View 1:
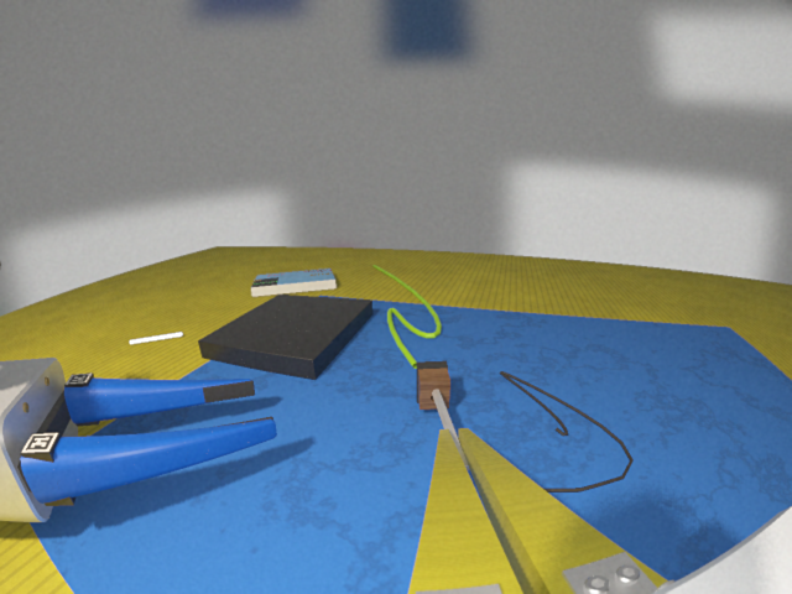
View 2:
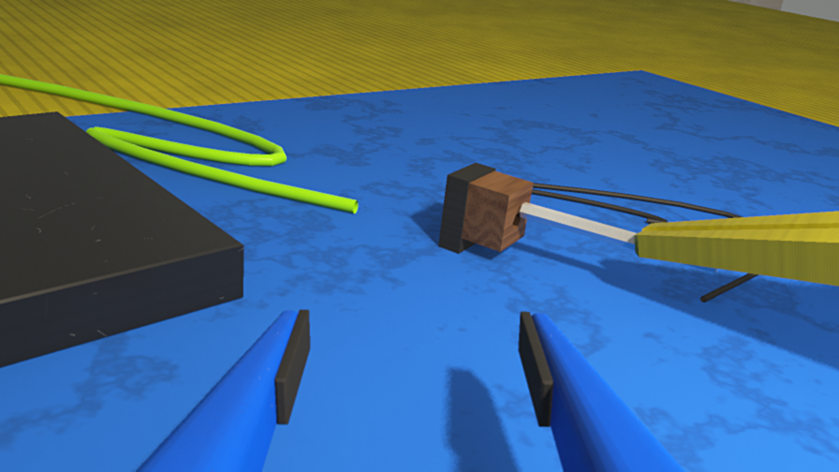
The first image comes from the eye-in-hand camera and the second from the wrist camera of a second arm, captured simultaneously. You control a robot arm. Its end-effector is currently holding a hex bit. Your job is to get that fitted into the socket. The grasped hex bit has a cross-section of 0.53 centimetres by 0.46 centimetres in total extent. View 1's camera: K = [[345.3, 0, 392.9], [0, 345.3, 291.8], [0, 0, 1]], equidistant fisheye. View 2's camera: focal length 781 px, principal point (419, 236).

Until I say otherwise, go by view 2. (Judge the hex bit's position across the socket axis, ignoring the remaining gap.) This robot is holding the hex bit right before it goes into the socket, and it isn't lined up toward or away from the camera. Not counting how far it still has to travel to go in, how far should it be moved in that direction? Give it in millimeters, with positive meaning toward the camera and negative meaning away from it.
-1.6 mm
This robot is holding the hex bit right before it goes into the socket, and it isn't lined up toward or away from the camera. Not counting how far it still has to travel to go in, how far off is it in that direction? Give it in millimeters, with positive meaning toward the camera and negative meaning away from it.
+1.6 mm
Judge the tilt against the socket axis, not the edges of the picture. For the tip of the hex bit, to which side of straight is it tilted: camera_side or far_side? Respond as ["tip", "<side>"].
["tip", "camera_side"]
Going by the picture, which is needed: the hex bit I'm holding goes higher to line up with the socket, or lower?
lower
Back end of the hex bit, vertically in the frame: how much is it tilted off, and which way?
2°, up
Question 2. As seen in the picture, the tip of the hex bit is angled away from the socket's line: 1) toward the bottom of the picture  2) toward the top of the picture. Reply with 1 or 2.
1
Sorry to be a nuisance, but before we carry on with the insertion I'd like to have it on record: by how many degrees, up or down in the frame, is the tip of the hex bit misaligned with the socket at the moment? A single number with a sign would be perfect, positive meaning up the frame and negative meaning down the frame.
-2°
